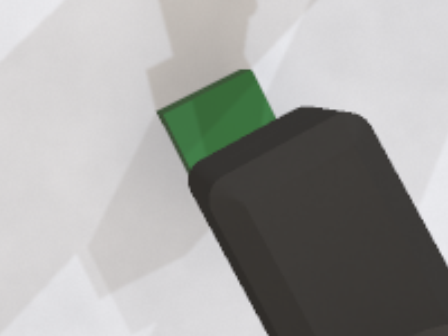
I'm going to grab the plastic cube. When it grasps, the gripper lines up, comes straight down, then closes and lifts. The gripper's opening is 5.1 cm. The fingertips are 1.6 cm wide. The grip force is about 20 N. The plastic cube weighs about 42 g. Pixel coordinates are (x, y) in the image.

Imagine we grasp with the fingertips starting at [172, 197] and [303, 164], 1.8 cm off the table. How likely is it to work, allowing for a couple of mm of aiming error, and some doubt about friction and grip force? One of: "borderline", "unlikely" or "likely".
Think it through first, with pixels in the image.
Way in: clear.
The fingers overlap it by 1.8 cm from their tips.
Width at the pads: 3.7 cm
Once gripped, the pads press on it about 5° from head-on.
Weight: about 42 g
Center of mass: [223, 134], 1.6 cm horizontally from the middle of where it's gripped
The pads can hold that.
Answer: likely
